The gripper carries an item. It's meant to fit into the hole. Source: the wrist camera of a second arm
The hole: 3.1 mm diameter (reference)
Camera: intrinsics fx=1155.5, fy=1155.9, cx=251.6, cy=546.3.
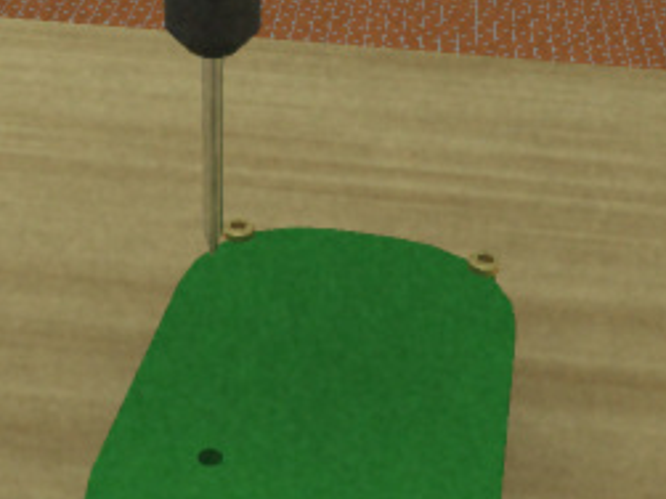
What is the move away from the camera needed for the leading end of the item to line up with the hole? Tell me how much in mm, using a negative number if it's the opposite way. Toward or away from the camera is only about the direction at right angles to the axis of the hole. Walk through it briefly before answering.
Tip at (213, 256), hole at (210, 457)
Gap along the axis ≈ 26.0 mm
Pushed straight in, it lands at (212, 447)
Its miss has a component of 10.0 px away from the camera
Scale that way ≈ 5.58 px/mm
Offset = 10.0 / 5.58 = 1.8 mm
Answer: -1.8
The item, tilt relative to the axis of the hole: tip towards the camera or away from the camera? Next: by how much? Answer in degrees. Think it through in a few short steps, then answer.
If it were straight, the item would be seen about 58° from end-on
It's seen about 58° from end-on
Its upper end leans 58 - 58 = 0°
Answer: 0 degrees
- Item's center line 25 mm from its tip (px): (212, 5)
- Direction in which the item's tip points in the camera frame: [-0.02, 0.69, 0.72]
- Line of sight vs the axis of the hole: 49 degrees
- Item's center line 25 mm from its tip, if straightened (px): (213, 5)
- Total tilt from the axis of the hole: 0 degrees
